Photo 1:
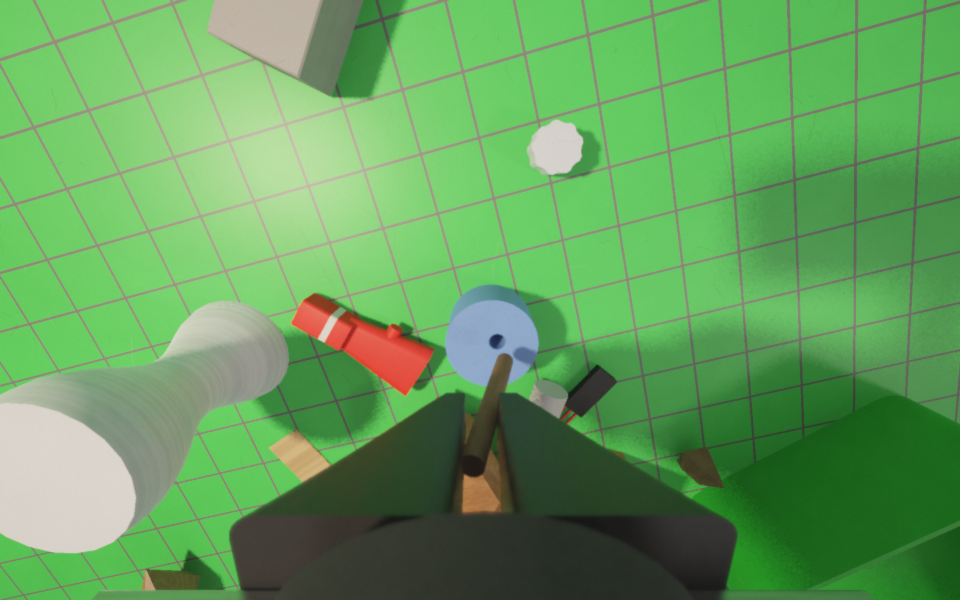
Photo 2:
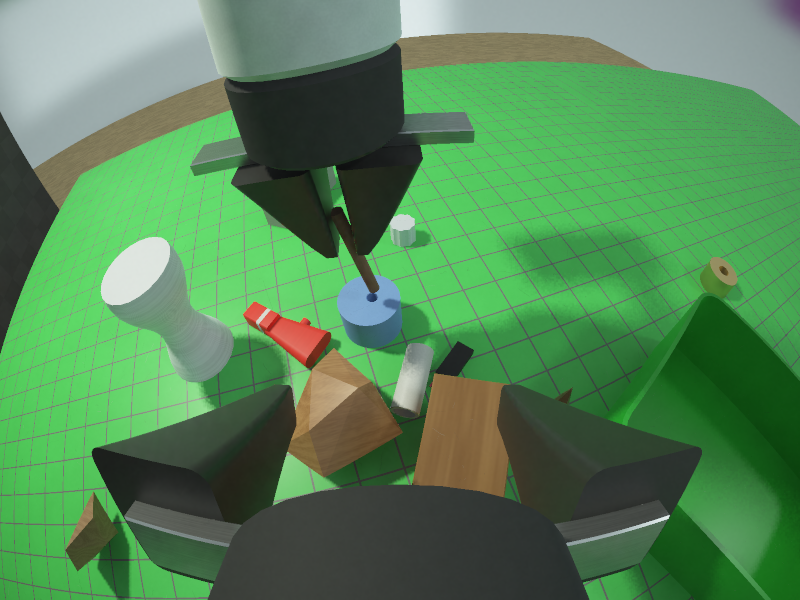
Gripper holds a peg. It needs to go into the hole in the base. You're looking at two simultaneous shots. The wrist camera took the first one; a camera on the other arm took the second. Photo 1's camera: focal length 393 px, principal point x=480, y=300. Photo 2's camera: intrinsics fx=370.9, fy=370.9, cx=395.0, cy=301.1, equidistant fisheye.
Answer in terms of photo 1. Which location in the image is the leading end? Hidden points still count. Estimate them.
x=504, y=360
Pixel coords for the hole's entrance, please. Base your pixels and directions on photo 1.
x=497, y=342
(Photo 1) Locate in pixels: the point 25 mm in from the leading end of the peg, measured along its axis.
x=494, y=394
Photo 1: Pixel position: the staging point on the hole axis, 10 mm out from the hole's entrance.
x=498, y=352
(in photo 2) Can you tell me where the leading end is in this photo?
x=374, y=288
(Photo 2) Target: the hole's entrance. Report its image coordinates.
x=372, y=297
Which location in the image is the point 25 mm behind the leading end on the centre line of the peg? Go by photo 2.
x=359, y=259
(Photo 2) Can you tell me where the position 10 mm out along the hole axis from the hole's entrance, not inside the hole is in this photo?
x=370, y=286
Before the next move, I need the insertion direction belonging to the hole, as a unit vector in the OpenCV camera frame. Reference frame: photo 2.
[0.06, 0.59, 0.80]
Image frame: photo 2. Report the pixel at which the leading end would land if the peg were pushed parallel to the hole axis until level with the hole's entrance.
x=376, y=300
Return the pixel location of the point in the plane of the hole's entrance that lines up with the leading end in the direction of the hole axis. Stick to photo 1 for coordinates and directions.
x=503, y=348
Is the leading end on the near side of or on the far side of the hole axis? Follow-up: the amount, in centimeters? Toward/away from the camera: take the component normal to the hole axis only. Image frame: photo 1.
0.31 cm to the far side
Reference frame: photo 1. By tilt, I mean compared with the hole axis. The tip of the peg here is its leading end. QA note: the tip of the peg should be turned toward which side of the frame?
Left
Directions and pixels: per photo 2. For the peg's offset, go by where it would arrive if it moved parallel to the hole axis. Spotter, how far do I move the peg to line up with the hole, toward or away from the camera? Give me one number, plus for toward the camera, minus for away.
-3.1 mm
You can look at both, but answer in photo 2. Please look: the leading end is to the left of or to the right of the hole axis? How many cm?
0.19 cm right
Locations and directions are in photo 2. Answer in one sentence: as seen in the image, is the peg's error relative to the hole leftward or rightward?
Its error is rightward.
